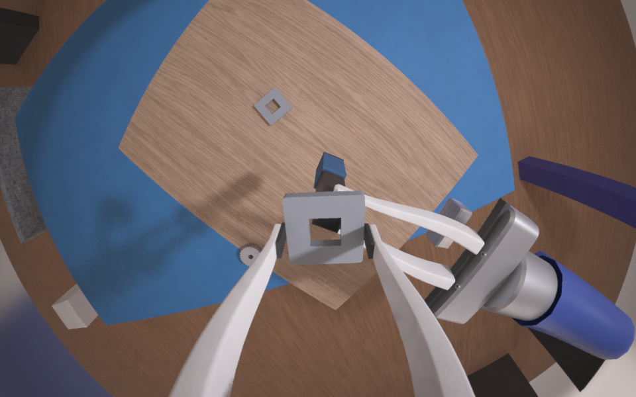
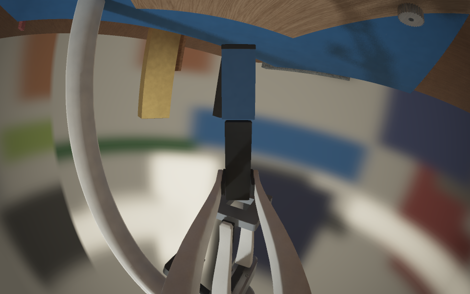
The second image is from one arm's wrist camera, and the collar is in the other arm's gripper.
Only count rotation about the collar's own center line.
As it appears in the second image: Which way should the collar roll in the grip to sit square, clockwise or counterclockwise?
Counterclockwise
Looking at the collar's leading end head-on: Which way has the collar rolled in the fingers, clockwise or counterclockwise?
Clockwise
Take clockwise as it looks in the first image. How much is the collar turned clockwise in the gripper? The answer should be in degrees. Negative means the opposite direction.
-2
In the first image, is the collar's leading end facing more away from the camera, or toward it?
Away
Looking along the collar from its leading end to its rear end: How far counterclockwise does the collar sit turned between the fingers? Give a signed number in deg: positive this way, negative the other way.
-2
